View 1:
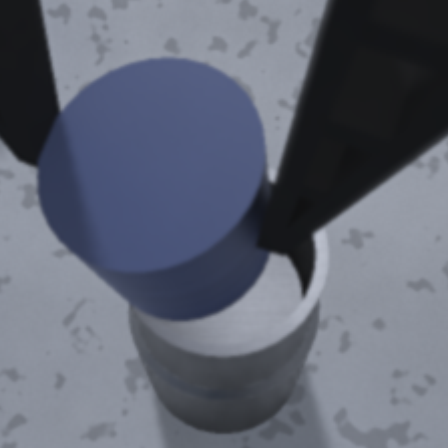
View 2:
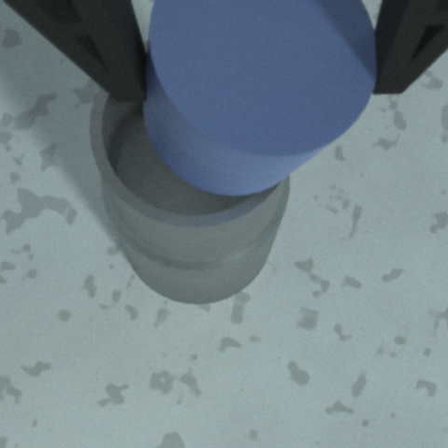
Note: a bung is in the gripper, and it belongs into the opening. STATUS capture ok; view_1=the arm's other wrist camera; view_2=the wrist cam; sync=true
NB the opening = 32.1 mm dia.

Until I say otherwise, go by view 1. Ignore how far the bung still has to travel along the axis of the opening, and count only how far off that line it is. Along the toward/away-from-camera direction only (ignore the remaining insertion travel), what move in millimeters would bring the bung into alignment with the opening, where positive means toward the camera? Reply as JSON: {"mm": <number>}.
{"mm": 1.7}

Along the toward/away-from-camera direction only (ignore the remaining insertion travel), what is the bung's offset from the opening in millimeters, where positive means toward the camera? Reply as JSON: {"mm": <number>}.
{"mm": -1.7}

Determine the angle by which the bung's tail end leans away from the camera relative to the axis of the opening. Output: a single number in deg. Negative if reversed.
+4

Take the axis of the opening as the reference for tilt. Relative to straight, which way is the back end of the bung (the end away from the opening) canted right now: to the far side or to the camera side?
Far side

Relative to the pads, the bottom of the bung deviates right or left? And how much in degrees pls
Right, 14°

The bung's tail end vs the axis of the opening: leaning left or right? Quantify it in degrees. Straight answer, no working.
Left, 9°

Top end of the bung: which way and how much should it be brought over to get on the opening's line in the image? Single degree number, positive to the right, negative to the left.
9°
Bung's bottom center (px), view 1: x=187, y=239
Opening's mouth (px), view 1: x=222, y=255
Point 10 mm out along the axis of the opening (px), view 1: x=222, y=233
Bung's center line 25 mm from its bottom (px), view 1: x=149, y=166
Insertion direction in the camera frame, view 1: [0.09, 0.19, 0.98]
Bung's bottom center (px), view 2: x=228, y=113
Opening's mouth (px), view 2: x=193, y=126
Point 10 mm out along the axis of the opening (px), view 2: x=192, y=105
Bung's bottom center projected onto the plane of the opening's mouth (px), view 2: x=228, y=121
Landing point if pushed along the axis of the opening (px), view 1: x=188, y=248

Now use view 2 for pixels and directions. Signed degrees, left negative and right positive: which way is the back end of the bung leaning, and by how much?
+10°

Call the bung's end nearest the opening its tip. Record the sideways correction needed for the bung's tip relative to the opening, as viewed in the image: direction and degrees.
Right, 10°

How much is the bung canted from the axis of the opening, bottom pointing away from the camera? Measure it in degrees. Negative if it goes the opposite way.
-1

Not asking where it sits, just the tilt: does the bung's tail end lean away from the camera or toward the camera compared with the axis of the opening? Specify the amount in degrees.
Away, 1°
